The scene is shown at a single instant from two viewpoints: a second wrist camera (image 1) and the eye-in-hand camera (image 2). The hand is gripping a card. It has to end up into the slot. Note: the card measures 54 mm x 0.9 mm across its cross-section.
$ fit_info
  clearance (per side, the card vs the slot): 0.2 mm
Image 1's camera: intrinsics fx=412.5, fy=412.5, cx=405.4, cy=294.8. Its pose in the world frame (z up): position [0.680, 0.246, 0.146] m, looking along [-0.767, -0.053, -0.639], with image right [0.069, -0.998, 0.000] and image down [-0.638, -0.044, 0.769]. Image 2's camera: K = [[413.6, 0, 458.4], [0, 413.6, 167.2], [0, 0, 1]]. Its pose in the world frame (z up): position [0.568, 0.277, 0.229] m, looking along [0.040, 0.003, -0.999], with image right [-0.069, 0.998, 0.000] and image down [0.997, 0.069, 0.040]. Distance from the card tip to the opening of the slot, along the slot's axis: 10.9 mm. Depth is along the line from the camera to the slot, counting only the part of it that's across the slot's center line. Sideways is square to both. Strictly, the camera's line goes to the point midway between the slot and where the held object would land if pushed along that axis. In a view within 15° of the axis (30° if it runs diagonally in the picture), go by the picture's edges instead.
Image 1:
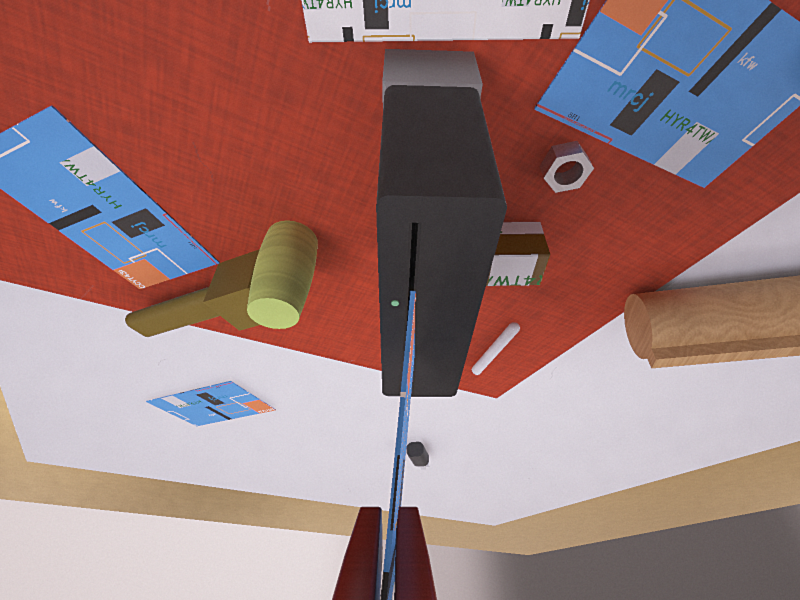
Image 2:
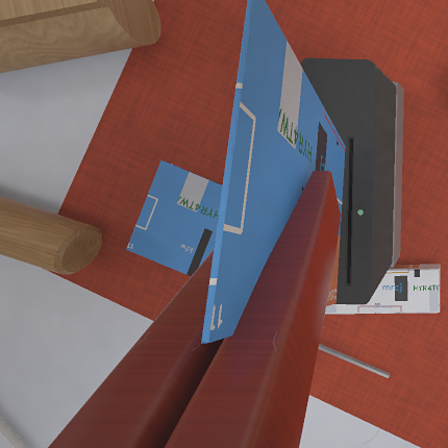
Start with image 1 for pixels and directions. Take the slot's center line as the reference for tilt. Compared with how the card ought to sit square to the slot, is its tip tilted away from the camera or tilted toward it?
Toward it
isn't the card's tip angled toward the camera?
yes
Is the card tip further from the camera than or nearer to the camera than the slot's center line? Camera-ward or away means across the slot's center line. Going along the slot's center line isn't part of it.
Nearer
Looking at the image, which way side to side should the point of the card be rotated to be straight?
Left
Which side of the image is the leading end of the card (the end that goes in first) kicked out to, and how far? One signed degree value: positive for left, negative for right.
-6°
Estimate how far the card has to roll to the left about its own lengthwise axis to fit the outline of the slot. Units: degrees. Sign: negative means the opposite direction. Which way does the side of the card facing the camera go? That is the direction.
-2
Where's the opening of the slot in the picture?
(410, 302)
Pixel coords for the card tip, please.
(412, 333)
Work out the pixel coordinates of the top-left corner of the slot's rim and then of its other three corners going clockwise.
(411, 228), (418, 228), (409, 354), (405, 354)
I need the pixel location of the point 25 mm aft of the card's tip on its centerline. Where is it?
(403, 438)
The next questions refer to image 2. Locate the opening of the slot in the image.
(349, 211)
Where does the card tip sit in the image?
(339, 221)
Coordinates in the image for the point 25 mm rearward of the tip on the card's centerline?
(323, 209)
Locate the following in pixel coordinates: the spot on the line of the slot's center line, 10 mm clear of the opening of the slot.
(341, 216)
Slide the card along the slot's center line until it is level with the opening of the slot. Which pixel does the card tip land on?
(348, 216)
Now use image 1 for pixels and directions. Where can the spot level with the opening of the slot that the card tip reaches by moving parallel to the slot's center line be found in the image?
(412, 299)
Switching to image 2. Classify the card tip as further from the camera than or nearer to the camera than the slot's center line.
Further
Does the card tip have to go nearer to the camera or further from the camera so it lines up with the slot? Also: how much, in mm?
1.2 mm nearer
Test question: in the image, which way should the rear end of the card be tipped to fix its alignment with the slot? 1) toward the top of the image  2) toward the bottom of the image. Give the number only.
2
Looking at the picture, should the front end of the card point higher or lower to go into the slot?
higher
